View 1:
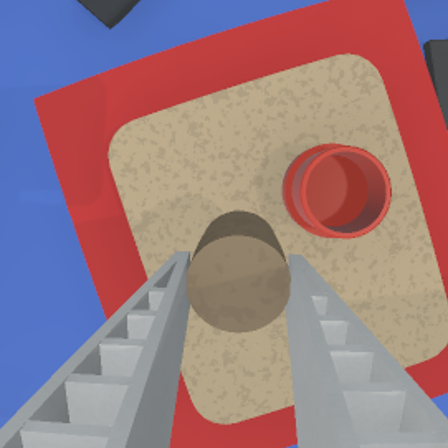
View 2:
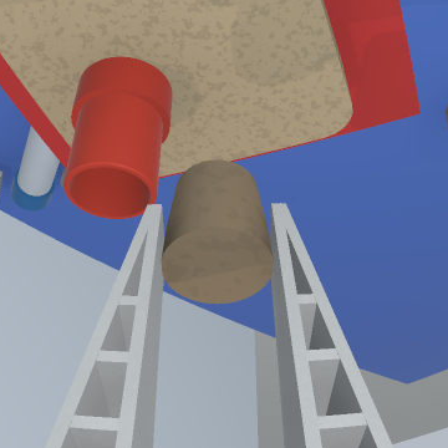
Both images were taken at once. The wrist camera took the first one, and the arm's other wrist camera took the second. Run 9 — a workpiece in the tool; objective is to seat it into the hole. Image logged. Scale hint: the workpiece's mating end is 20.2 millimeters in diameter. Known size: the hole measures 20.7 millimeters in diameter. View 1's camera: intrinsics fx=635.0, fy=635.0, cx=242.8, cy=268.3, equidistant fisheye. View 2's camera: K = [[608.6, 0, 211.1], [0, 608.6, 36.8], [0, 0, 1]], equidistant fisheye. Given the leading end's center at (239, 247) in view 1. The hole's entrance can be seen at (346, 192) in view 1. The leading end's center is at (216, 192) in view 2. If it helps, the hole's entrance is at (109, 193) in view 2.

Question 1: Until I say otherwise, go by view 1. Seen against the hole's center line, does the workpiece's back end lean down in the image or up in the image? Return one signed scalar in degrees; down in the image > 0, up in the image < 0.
14

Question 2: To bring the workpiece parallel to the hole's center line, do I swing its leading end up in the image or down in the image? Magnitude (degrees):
14 deg down

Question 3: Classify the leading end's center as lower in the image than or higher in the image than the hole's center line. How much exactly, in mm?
12.9 mm lower

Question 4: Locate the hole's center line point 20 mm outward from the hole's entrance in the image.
(362, 193)

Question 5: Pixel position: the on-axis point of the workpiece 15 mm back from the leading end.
(238, 270)

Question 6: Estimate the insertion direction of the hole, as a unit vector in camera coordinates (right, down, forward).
[-0.01, -0.14, 0.99]

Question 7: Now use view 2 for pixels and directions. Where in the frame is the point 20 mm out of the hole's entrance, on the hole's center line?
(100, 261)

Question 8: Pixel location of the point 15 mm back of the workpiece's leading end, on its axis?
(217, 239)

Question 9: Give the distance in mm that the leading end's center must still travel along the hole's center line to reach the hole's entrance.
9.6 mm

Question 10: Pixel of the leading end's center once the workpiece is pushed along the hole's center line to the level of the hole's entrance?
(216, 159)

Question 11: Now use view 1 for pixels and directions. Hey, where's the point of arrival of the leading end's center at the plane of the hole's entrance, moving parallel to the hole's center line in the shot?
(239, 243)
